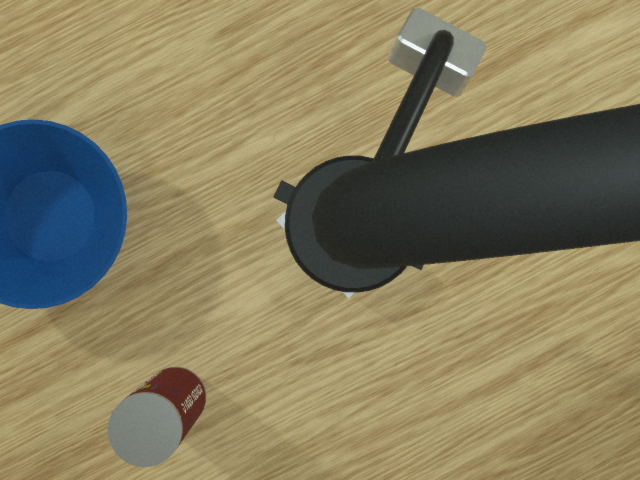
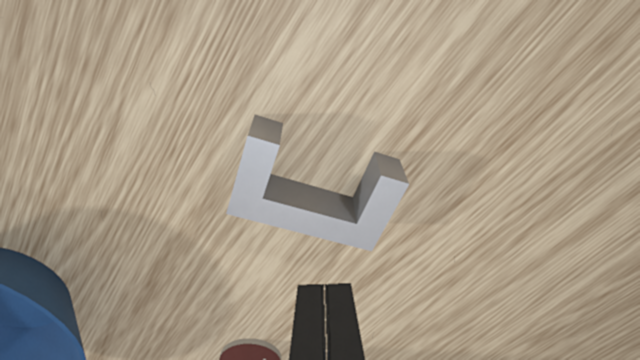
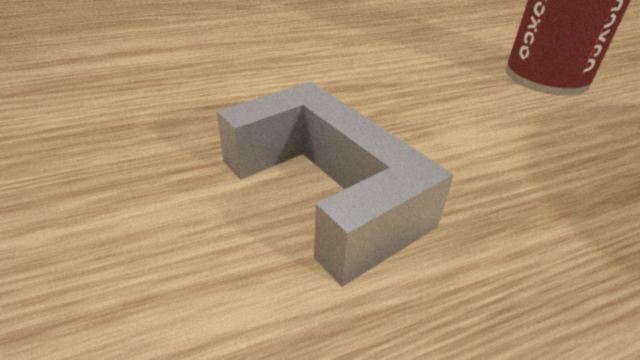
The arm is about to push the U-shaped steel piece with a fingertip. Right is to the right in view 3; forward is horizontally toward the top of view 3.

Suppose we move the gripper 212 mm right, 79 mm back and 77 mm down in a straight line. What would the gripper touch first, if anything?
The bowl
